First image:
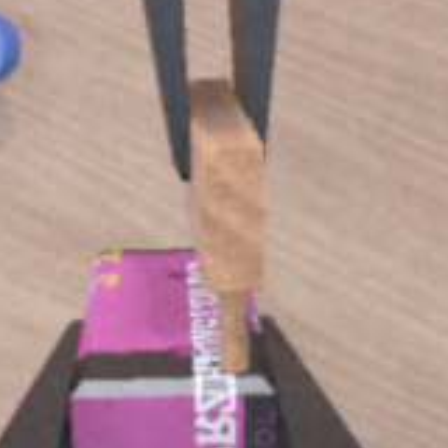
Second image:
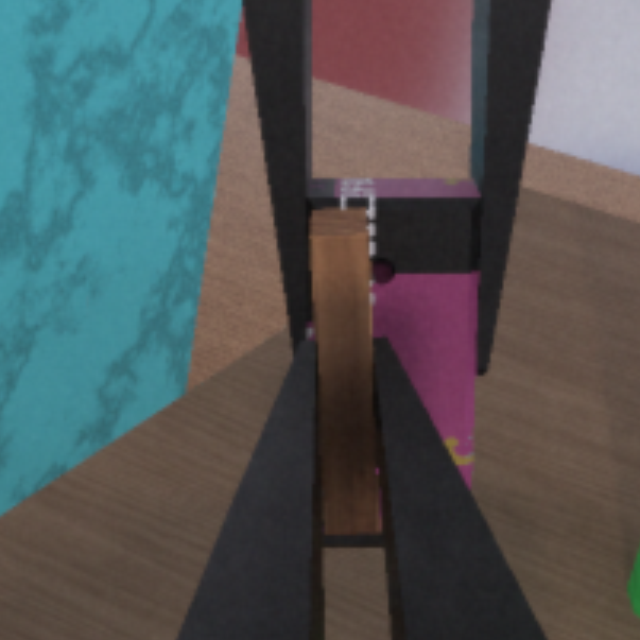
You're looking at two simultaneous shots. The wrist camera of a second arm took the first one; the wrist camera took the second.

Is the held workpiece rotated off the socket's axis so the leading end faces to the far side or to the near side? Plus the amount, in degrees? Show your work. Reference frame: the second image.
If it were straight, the held workpiece would be seen about 18° from end-on
It's seen about 16° from end-on
Its tail end leans 18 - 16 = 2° to the near side, so its leading end points to the far side
So: far side, 2°
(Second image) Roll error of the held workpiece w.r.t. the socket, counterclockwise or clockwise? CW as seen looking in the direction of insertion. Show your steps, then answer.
Across its leading end, its midline runs from [332, 324] to [355, 323]
Matched to the socket, that would run from [332, 324] to [355, 324]
So it's rolled about 2° counterclockwise
So: counterclockwise
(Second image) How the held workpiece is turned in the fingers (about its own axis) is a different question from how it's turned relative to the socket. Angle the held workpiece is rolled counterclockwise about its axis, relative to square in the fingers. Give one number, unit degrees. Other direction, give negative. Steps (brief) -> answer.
Across its leading end, its midline runs from [332, 324] to [355, 323]
Square in the fingers, that would run from [332, 324] to [355, 323]
So it's rolled about 0°
So: 0
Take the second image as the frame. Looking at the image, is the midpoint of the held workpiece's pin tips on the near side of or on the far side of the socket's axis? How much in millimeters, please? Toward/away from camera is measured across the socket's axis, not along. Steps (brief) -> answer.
The second image: leading end at [344, 324], socket at [380, 368]
The first image: leading end at [222, 322], socket at [182, 309]
Let g be the gap along the axis, d the offset away from the second image's camera, and s the offset to the right in the second image
s ≈ -6.5 mm
In the second image it looks -8.1 mm out along the axis: 0.34 g + 0.94 d + 0.04 s = -8.1
In the first image it looks -2.3 mm out along the axis: 0.93 g + 0.36 d = -2.3
Solving: g = 0.9 mm, d = -8.7 mm
So: near side, 8.7 mm
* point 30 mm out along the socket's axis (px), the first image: [178, 137]
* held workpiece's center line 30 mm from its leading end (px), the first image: [216, 144]
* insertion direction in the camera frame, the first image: [0.03, 0.93, 0.35]
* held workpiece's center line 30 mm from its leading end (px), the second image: [345, 378]
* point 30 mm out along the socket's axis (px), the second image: [383, 435]
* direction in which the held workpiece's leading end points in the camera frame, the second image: [-0.03, -0.27, 0.96]
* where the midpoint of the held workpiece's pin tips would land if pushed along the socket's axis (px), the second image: [344, 322]
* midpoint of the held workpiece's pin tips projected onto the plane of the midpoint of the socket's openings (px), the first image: [222, 326]
